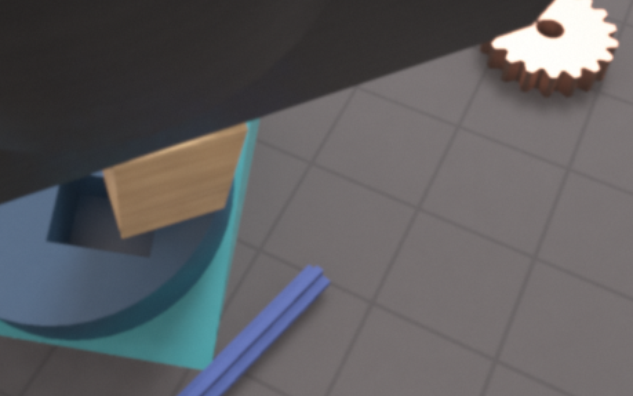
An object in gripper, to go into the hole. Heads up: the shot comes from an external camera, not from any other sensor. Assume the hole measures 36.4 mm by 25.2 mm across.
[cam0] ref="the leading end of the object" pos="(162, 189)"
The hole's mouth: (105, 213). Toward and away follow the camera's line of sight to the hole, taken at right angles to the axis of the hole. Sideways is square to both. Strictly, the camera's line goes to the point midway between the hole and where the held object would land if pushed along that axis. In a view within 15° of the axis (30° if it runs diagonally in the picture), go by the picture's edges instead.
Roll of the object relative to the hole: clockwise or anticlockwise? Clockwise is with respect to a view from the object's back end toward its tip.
anticlockwise
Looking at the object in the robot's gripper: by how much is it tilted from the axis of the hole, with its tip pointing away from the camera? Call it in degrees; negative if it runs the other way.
6
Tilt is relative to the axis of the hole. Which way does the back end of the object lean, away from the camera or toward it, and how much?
Toward the camera, 6 degrees.
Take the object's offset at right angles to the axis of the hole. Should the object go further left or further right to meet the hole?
left
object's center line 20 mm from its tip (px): (163, 173)
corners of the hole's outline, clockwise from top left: (62, 170), (163, 185), (149, 258), (45, 241)
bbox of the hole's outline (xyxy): [45, 170, 163, 258]
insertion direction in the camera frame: [0.09, 0.41, 0.91]
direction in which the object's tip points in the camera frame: [-0.05, 0.38, 0.92]
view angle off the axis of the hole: 18 deg
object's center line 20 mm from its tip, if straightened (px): (155, 172)
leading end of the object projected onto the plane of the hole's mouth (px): (164, 191)
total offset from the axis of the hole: 21.4 mm
